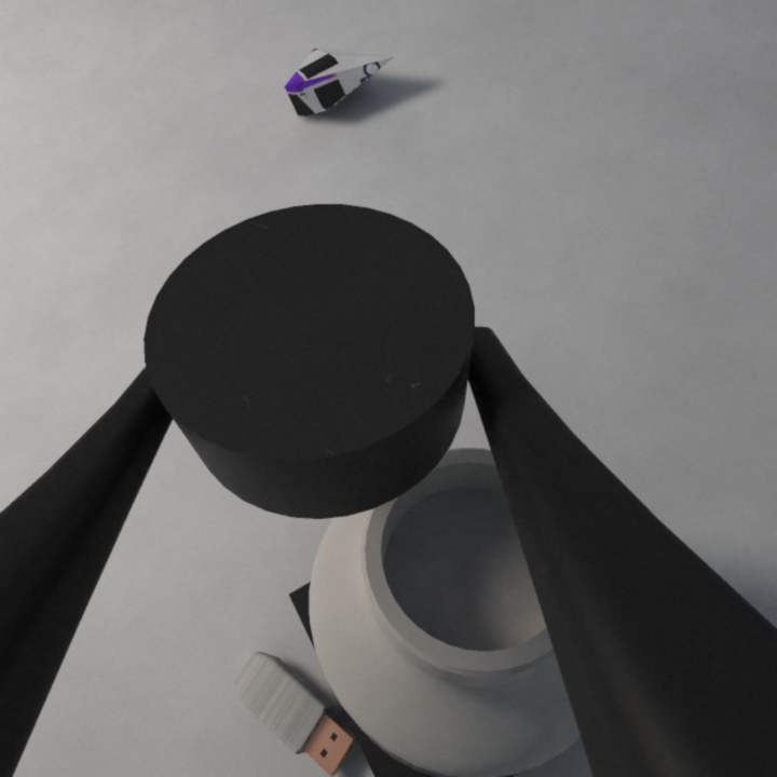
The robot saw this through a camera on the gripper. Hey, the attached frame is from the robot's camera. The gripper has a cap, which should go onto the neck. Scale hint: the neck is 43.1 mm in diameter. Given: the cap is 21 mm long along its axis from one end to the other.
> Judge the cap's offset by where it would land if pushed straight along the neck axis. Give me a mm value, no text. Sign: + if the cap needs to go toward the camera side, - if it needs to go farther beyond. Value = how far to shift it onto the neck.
21.9
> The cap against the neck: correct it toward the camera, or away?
toward the camera
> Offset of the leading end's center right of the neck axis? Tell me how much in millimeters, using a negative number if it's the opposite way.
-26.1
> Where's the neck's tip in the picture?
[475, 548]
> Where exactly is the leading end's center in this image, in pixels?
[327, 388]
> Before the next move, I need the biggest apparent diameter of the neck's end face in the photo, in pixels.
231 px
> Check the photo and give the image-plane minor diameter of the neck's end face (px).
214 px
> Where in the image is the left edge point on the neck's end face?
[365, 550]
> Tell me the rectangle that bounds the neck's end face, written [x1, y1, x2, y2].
[365, 450, 589, 669]
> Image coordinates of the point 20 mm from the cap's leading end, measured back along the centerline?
[310, 314]
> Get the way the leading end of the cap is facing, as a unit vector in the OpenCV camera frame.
[0.04, 0.56, 0.83]
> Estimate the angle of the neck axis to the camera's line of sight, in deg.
20°
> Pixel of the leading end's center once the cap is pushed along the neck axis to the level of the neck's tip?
[340, 447]
